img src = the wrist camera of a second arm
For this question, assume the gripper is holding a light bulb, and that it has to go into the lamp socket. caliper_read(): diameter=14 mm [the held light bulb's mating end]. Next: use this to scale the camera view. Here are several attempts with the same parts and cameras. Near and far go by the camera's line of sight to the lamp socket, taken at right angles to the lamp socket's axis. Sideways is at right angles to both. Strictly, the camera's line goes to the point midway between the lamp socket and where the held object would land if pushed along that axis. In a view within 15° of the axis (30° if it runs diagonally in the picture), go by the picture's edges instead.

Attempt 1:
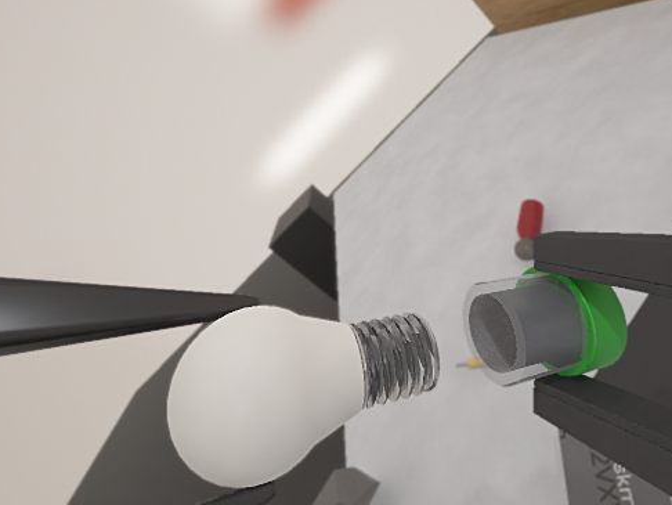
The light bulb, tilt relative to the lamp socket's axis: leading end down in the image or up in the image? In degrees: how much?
0°
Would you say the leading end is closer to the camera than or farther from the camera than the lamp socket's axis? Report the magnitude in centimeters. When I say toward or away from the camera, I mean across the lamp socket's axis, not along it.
0.19 cm farther
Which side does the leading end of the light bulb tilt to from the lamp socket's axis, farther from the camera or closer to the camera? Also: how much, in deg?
0°
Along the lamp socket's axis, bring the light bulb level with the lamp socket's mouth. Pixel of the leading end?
(485, 335)

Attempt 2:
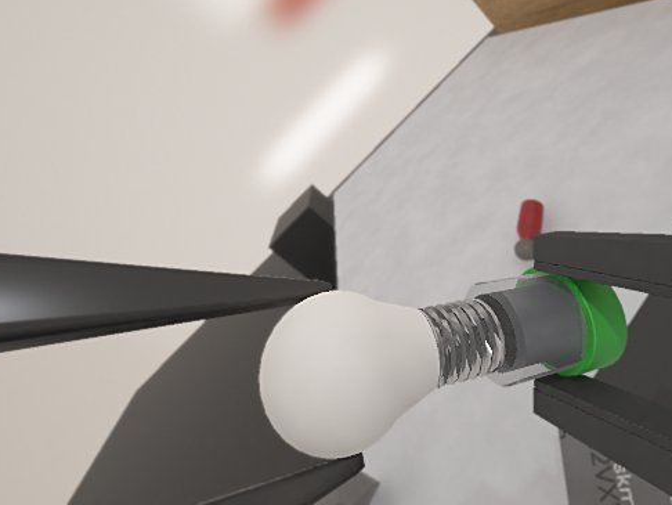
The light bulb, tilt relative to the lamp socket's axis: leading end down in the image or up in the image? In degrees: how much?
0°
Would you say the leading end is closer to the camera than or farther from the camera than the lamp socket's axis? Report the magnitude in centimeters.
0.00 cm
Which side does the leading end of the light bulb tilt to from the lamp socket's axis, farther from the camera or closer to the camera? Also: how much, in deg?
0°
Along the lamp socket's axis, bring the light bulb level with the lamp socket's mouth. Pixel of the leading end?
(490, 332)

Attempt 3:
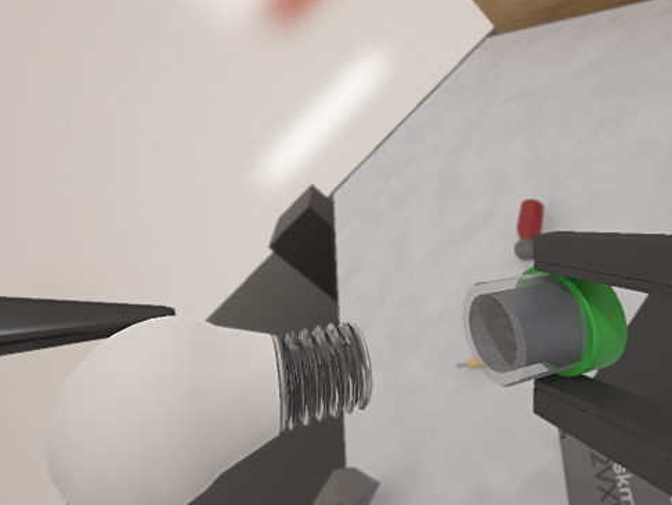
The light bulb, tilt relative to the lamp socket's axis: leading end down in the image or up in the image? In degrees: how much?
0°
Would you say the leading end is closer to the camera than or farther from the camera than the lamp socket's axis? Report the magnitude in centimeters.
0.00 cm
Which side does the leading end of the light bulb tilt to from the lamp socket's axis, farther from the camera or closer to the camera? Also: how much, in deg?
0°
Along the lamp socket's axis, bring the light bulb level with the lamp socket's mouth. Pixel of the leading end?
(490, 332)

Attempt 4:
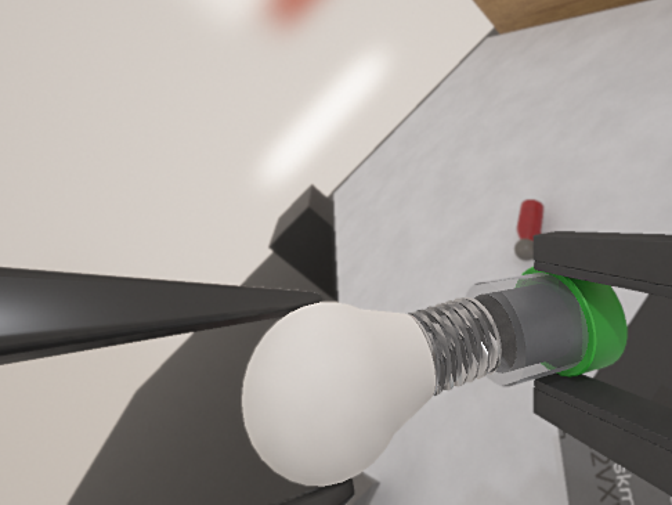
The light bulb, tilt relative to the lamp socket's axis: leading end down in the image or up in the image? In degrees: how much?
5° up
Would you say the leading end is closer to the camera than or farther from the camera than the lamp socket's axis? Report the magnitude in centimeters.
0.27 cm closer
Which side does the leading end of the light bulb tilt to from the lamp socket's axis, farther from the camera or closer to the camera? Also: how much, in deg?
1° farther
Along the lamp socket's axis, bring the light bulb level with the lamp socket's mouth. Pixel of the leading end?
(498, 328)

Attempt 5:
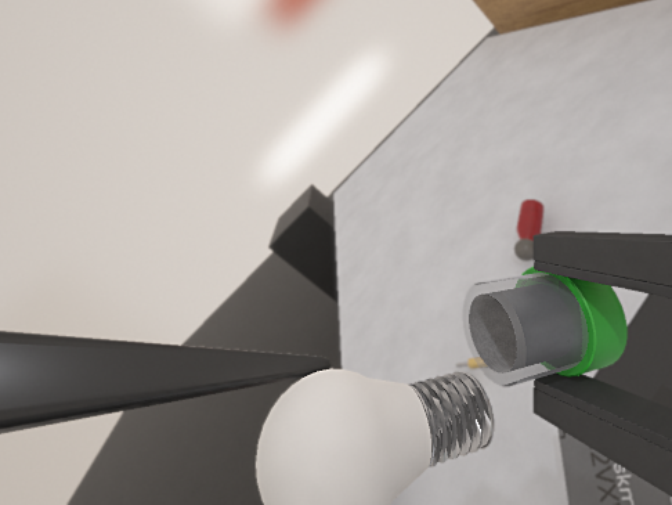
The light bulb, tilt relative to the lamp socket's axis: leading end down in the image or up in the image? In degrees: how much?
1° down
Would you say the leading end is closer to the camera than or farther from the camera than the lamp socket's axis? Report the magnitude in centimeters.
1.07 cm farther
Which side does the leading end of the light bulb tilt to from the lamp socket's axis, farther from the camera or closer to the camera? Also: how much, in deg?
3° farther
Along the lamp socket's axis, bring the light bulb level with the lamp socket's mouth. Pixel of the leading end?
(483, 404)

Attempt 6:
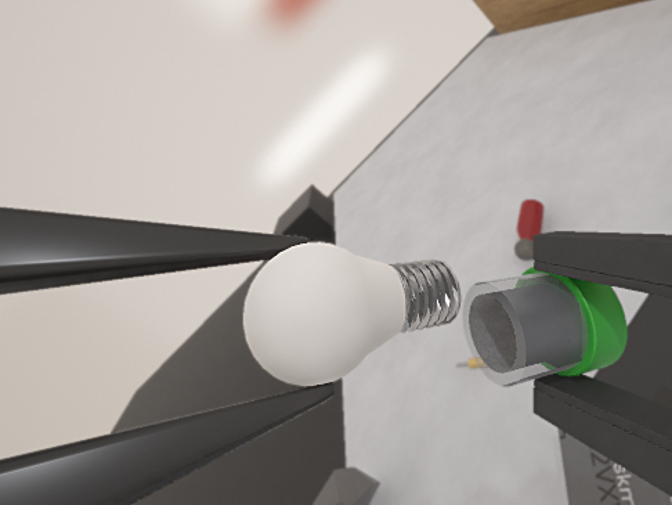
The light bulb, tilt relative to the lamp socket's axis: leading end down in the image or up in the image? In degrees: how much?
0°
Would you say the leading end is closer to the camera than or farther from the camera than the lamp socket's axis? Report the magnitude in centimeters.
0.88 cm farther
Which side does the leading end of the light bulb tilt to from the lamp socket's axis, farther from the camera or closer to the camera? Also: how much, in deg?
8° farther
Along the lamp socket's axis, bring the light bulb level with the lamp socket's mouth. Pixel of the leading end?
(455, 288)

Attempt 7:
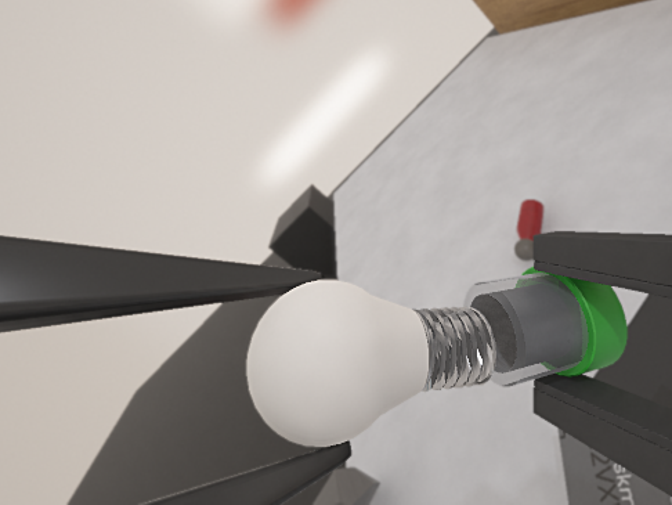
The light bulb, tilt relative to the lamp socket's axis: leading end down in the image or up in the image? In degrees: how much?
7° down
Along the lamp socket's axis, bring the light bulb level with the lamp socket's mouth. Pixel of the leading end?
(491, 340)

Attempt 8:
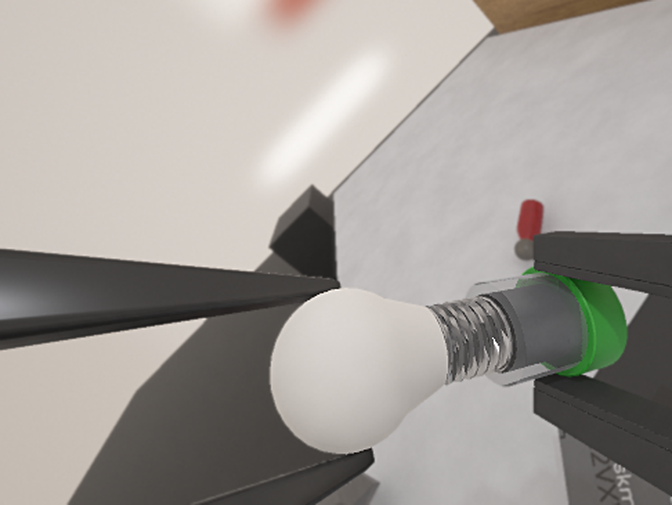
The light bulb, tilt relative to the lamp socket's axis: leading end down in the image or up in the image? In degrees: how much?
0°
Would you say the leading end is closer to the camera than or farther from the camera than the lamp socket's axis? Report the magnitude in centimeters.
0.01 cm closer
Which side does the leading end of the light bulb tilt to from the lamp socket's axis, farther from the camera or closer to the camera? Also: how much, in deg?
0°
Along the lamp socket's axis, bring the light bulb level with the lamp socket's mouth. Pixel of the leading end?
(491, 331)
